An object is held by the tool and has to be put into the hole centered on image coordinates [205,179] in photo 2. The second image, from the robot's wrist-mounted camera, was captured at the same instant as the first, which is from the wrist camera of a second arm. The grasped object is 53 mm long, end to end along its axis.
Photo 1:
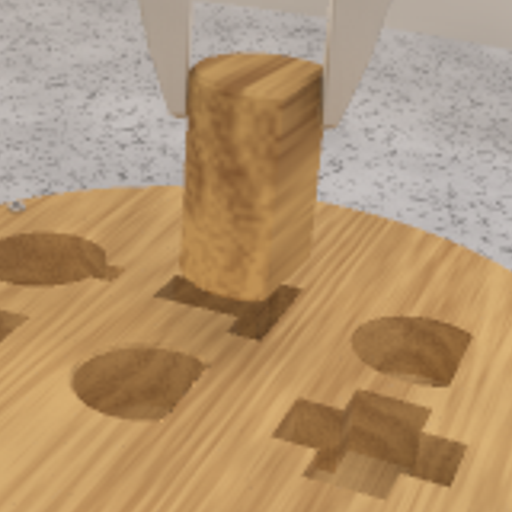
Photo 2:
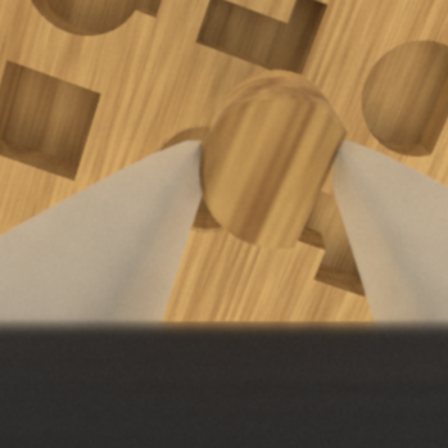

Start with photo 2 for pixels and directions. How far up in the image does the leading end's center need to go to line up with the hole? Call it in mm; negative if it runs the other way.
-21.5
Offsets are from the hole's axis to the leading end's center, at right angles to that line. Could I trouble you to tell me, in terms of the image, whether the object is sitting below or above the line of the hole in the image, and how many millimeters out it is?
Above, 21.5 mm
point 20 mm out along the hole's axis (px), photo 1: [149, 307]
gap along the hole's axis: 21.1 mm
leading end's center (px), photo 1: [250, 272]
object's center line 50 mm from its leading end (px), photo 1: [266, 82]
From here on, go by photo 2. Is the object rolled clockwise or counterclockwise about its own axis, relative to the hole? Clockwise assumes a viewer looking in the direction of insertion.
clockwise
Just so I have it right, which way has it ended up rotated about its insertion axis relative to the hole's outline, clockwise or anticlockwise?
Clockwise
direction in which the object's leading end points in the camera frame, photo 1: [-0.04, 0.78, 0.62]
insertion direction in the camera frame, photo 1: [-0.04, 0.78, 0.62]
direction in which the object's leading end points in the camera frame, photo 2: [0.00, -0.25, 0.97]
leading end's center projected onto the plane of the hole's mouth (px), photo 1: [244, 345]
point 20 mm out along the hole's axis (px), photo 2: [199, 196]
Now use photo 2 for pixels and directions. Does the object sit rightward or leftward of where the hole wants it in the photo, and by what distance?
Rightward, 23.8 mm
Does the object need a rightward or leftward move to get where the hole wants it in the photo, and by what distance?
Leftward, 23.8 mm
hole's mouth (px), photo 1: [146, 379]
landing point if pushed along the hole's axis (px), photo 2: [275, 117]
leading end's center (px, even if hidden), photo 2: [276, 129]
